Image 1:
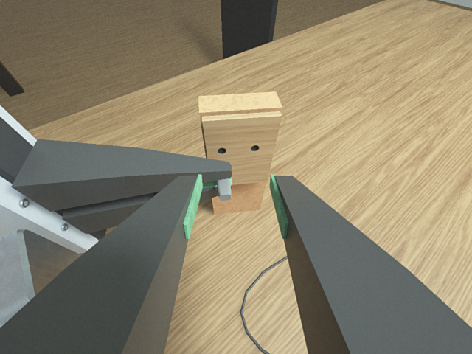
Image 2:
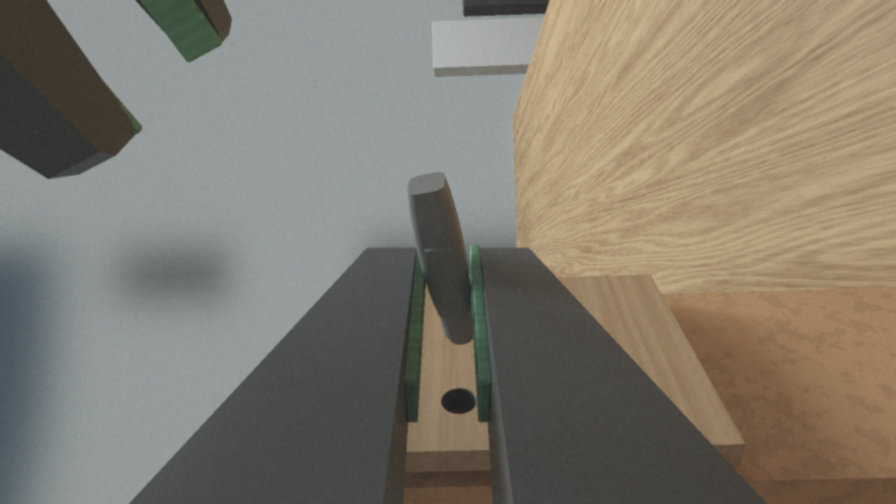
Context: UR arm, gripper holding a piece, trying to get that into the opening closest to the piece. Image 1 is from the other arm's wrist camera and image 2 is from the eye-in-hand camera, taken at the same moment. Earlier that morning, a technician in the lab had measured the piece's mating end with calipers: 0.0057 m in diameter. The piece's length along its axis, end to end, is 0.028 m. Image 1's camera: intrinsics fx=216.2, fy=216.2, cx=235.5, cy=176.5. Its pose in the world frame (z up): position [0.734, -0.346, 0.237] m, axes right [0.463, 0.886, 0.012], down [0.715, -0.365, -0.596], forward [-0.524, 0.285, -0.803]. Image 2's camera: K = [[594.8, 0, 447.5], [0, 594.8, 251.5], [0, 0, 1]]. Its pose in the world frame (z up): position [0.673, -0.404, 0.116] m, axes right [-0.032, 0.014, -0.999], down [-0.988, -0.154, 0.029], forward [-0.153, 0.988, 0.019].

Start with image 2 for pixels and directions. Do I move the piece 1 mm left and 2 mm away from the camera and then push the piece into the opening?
No. Swing the piece's rear end 9 degrees right, pivoting on its tip. Then make that move, and push it straight in.
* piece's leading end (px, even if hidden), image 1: (221, 168)
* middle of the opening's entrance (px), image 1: (221, 151)
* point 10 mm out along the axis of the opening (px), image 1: (223, 160)
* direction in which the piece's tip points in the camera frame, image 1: [-0.13, -0.69, 0.71]
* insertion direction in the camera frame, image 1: [-0.12, -0.80, 0.59]
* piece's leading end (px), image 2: (462, 337)
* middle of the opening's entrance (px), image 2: (459, 400)
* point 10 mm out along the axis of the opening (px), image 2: (457, 357)
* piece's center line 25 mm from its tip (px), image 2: (430, 202)
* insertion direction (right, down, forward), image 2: [0.03, 0.87, 0.49]
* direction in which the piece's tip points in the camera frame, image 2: [0.20, 0.86, 0.47]
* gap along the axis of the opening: 16 mm
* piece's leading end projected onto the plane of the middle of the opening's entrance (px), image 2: (464, 407)
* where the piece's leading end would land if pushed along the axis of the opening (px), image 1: (219, 152)
